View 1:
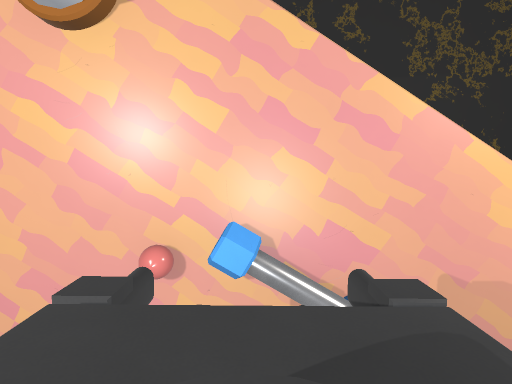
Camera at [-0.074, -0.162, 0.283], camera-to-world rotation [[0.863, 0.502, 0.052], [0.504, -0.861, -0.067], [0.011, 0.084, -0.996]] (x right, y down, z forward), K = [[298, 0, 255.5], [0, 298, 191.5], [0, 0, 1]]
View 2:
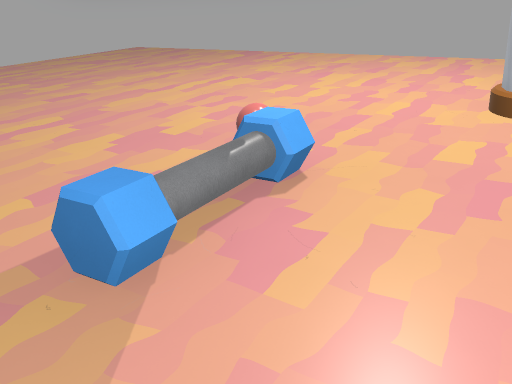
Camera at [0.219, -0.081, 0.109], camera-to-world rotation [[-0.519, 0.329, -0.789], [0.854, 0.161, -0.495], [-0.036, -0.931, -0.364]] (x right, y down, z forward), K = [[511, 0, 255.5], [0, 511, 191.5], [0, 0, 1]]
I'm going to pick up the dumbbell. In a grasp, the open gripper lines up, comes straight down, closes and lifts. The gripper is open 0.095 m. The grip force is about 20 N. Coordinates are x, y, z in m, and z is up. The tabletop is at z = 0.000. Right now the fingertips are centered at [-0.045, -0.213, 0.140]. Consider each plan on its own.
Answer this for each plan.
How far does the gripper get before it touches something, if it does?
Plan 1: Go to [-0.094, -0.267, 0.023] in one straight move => About 0.119 m
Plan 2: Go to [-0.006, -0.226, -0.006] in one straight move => About 0.105 m
